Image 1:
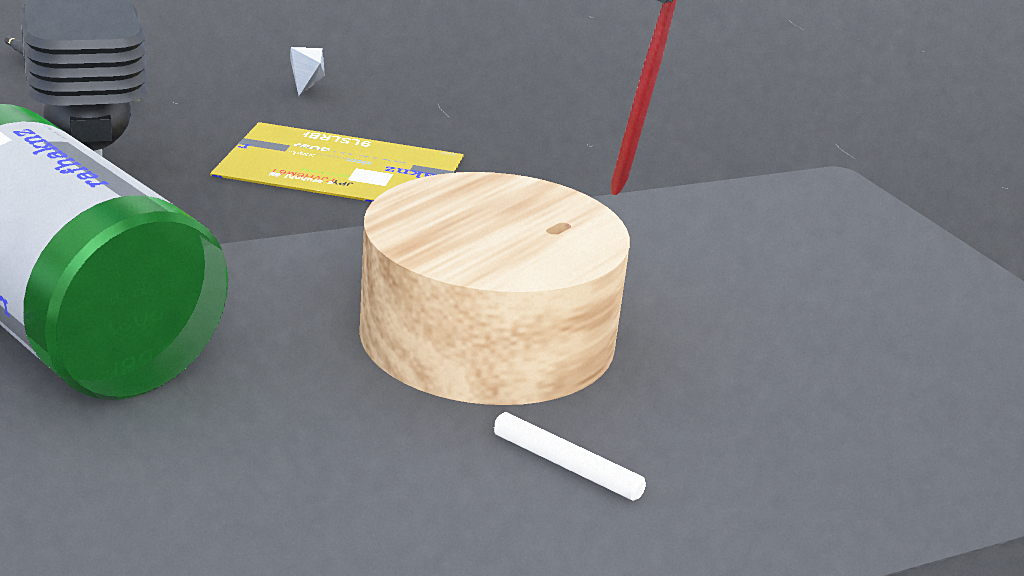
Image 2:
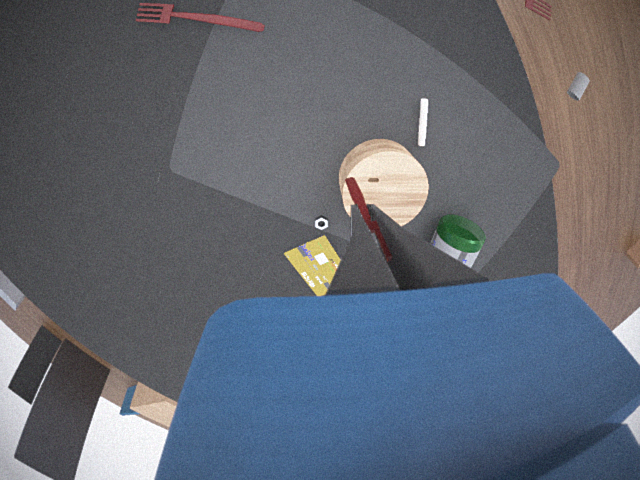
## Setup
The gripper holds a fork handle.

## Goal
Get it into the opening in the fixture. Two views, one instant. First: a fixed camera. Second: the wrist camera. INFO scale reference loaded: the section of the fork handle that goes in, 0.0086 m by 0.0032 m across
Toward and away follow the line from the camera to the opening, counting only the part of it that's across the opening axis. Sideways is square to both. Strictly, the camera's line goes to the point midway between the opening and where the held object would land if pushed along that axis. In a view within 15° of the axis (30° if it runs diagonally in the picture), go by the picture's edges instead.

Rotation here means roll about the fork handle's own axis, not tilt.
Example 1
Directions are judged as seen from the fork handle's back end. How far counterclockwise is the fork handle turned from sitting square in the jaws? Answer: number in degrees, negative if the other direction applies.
9
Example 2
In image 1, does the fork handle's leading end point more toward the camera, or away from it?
away
